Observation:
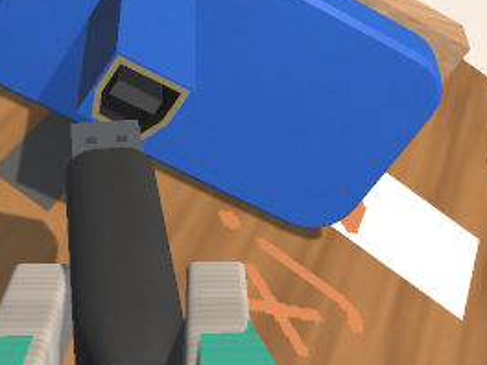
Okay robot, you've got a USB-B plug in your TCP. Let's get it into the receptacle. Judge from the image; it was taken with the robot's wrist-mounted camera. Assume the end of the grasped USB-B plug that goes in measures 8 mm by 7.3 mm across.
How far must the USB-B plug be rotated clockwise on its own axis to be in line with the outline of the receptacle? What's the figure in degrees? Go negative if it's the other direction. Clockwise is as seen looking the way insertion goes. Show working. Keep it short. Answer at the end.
Across its tip, its midline runs from (72, 150) to (138, 146)
Matched to the receptacle, that would run from (76, 134) to (134, 162)
So it's rolled about 31° anticlockwise
Final answer: 31
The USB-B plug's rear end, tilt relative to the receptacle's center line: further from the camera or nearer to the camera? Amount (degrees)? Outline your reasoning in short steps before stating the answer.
If it were straight, the USB-B plug would be seen about 35° from end-on
It's seen about 24° from end-on
Its rear end leans 35 - 24 = 11° nearer to the camera, so its tip points further from the camera
Final answer: 11° nearer
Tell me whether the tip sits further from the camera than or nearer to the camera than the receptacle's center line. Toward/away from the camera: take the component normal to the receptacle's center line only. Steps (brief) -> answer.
Tip at (105, 148), receptacle at (135, 101)
Gap along the axis ≈ 9.4 mm
Pushed straight in, it lands at (109, 105)
Its miss has a component of 6.1 px further from the camera
Scale that way ≈ 6.59 px/mm
Offset = 6.1 / 6.59 = 0.9 mm
Final answer: further
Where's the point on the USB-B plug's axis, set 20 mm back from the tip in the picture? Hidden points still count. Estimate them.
(114, 224)
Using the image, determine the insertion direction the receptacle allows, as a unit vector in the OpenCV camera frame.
[-0.03, -0.54, 0.84]
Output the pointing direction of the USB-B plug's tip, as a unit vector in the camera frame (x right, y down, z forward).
[-0.15, -0.37, 0.92]
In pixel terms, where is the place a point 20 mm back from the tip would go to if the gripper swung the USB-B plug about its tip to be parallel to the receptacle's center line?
(95, 255)
